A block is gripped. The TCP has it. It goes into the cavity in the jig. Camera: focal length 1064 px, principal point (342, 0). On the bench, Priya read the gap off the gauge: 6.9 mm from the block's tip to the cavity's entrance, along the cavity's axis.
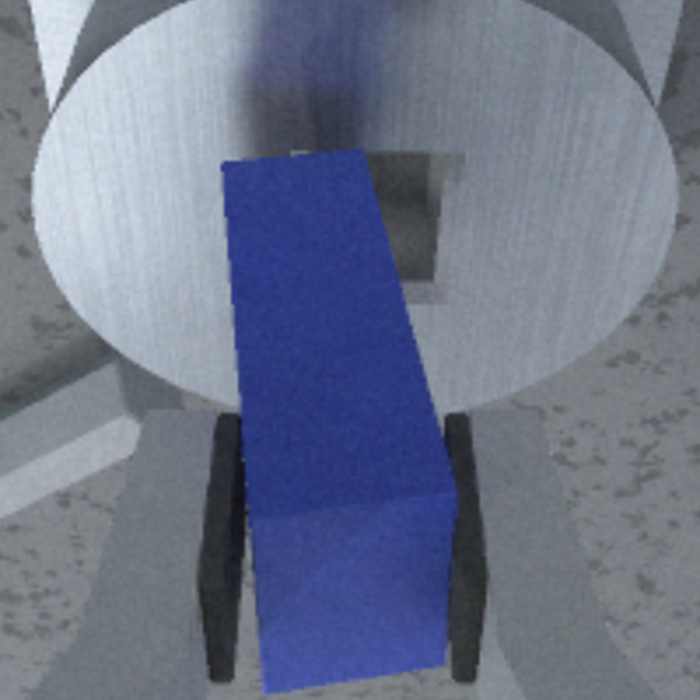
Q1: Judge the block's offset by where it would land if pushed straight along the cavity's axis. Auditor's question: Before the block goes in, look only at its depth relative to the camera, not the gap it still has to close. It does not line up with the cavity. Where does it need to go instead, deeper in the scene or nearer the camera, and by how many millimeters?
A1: Deeper in the scene, 7.2 mm
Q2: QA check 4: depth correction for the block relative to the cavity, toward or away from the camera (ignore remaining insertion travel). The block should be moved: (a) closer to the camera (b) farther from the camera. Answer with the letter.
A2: b
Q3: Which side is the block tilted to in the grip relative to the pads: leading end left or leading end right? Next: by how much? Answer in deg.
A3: 8.5° left
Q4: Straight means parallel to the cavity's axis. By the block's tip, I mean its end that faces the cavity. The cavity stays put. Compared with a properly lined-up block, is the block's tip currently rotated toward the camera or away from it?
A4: The tip is rotated 6.3° away from the camera.
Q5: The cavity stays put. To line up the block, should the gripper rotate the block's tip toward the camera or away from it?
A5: Rotate the tip 6.3° toward the camera.
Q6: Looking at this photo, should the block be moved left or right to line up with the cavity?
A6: It should be moved right.
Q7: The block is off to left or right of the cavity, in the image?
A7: Left
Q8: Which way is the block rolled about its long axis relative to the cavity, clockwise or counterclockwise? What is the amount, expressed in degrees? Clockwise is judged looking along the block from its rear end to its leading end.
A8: 0.8° counterclockwise
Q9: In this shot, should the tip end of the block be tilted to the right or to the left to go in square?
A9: It should be tilted to the right.
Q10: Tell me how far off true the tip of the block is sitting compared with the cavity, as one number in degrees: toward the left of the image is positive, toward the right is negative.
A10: 8.5°
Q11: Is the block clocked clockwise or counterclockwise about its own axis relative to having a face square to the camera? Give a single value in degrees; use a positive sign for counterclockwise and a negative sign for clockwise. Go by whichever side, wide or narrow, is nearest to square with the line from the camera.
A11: -5.5
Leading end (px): (295, 232)
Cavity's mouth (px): (374, 232)
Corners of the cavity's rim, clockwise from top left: (308, 162), (447, 164), (435, 294), (309, 293)
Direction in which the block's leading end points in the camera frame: [-0.15, -0.47, 0.87]
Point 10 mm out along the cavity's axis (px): (377, 297)
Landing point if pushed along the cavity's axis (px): (297, 189)
